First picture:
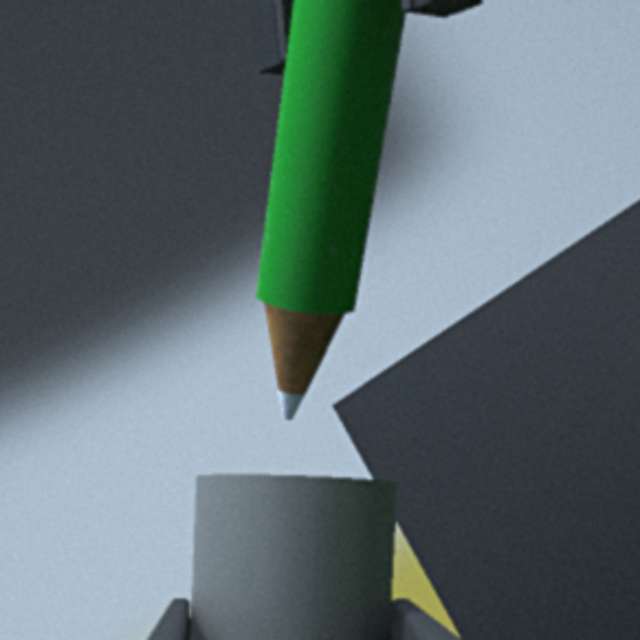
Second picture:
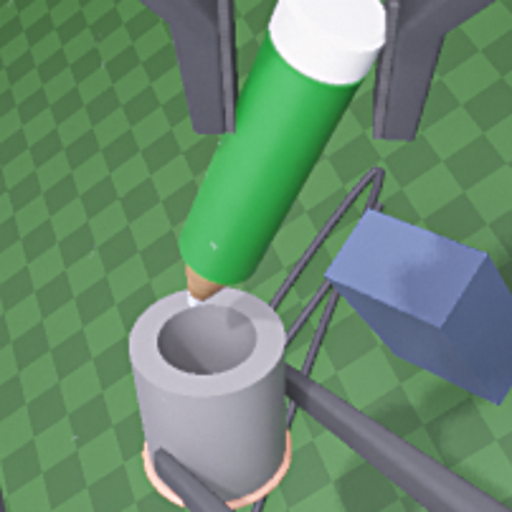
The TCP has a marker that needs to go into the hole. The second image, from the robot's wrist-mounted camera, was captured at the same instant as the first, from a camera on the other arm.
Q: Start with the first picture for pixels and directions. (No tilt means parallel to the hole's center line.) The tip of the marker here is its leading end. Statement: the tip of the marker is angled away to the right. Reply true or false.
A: false

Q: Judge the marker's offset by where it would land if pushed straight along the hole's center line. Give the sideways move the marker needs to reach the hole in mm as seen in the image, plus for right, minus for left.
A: +2.0 mm

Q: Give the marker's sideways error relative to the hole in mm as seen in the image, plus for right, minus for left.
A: -2.0 mm

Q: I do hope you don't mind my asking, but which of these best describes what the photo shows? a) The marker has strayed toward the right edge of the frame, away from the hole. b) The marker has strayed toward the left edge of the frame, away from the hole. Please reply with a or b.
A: b

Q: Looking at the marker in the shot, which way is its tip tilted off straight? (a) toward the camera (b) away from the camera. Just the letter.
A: b

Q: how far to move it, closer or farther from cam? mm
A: closer, 1.5 mm
